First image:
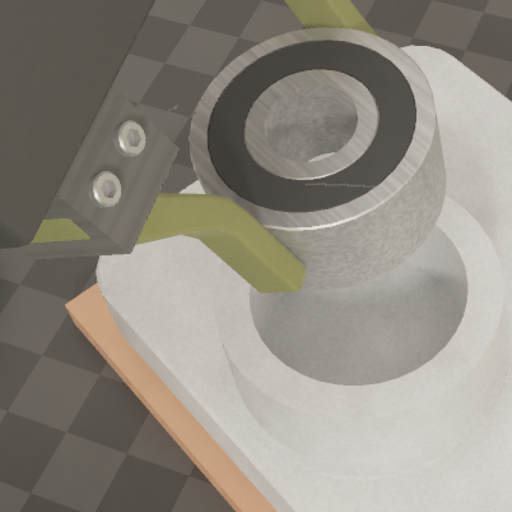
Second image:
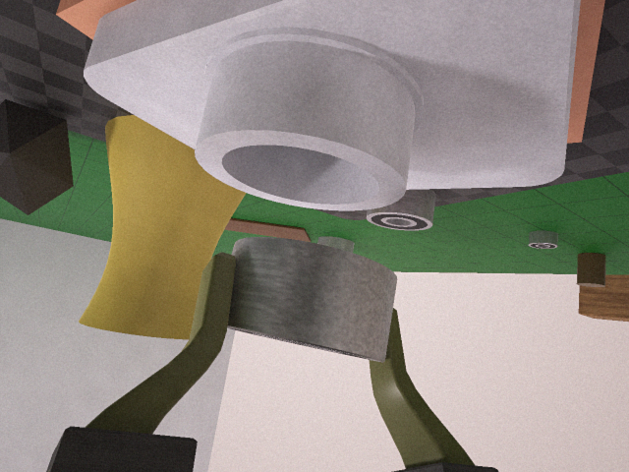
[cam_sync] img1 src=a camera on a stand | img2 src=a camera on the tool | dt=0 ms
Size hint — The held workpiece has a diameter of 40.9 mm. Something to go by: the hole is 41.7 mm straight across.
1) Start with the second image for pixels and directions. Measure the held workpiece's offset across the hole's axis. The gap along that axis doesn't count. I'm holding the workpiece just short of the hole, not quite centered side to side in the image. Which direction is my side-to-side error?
Rightward.

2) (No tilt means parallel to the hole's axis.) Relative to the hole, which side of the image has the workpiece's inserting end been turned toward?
Right

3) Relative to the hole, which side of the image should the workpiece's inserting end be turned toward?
Left

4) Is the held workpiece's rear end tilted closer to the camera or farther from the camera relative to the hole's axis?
closer

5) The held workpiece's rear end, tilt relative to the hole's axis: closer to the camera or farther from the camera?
closer

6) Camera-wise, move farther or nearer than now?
Farther

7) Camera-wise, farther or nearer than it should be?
Nearer
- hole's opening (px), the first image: (358, 288)
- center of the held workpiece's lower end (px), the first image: (331, 188)
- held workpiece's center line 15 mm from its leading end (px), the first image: (315, 138)
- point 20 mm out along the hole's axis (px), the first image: (350, 226)
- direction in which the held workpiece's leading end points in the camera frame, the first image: [0.13, 0.48, 0.87]
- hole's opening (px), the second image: (300, 179)
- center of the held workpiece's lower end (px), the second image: (314, 265)
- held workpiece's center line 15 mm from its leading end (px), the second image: (301, 325)
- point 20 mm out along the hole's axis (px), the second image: (287, 253)
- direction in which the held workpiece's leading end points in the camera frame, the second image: [0.21, -0.94, 0.28]
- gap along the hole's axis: 22 mm
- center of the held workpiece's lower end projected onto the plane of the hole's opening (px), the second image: (328, 181)
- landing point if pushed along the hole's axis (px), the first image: (342, 258)
